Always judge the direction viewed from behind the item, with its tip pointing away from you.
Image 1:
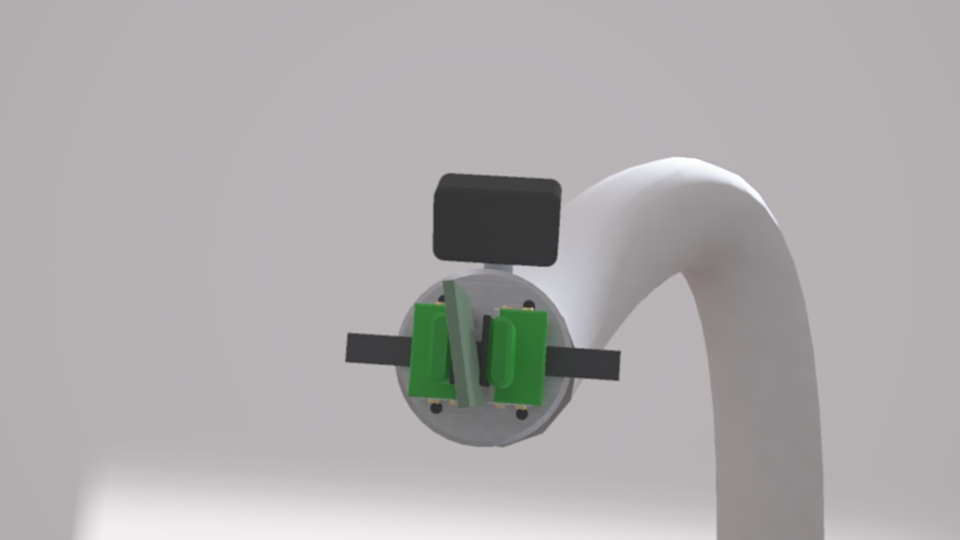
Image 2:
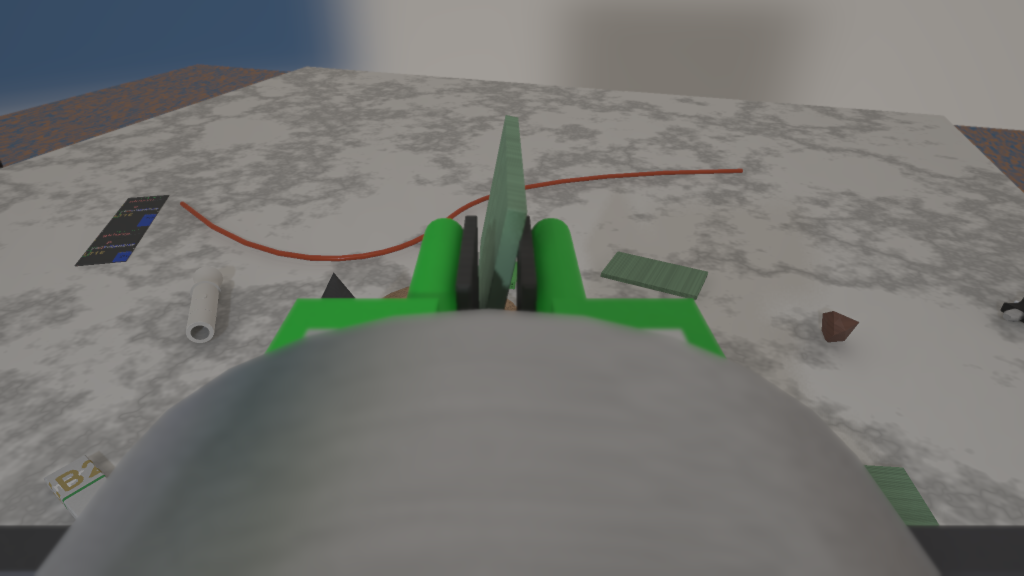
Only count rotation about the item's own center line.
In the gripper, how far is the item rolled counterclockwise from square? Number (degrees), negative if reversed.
-11
